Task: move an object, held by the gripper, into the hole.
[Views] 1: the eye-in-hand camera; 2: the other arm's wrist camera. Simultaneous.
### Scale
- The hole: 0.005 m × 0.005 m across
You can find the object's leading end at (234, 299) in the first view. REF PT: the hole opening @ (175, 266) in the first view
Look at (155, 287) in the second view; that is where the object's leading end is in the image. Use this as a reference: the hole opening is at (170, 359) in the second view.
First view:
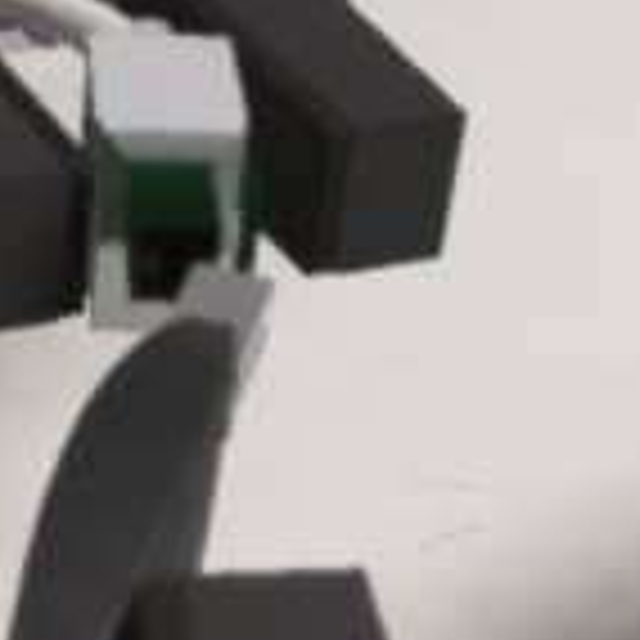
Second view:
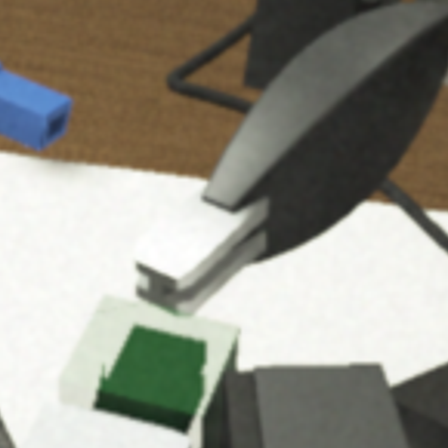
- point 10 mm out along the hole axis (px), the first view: (188, 358)
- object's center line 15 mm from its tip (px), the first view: (168, 445)
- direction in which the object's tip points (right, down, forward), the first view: [0.31, -0.56, 0.77]
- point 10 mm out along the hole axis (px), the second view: (214, 264)
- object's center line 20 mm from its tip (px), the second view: (312, 148)
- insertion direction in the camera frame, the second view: [-0.35, 0.65, -0.67]
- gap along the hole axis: 5.3 mm
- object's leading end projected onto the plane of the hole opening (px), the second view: (129, 338)
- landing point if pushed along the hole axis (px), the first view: (225, 252)

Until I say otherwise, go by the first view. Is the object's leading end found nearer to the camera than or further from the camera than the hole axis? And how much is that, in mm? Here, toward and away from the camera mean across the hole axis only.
0.4 mm nearer

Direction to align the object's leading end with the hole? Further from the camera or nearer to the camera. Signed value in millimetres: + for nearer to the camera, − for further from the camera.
-0.4

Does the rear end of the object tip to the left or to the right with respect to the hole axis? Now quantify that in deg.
17° left
